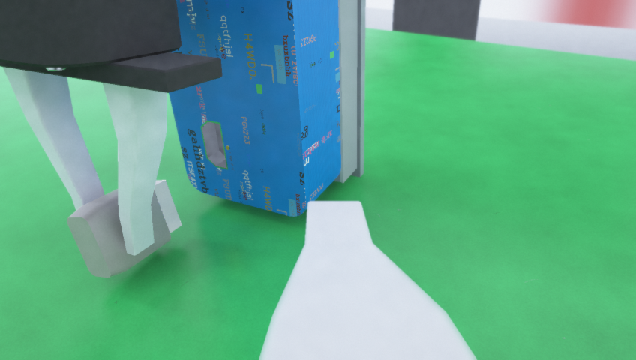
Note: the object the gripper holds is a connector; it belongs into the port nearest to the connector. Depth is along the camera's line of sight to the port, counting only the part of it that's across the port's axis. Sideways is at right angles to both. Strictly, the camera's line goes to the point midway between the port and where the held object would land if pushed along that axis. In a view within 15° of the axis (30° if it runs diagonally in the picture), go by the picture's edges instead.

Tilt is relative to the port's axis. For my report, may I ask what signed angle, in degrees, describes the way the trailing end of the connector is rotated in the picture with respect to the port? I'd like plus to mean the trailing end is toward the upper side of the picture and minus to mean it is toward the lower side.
+3°
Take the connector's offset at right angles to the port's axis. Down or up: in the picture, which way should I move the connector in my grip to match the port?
up
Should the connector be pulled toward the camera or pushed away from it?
pulled
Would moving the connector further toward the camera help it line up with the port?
Yes
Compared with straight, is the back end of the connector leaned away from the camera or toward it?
Toward the camera
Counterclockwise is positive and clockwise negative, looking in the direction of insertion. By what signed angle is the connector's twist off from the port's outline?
+14°
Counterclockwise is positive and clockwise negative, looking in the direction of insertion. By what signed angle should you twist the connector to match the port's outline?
-14°
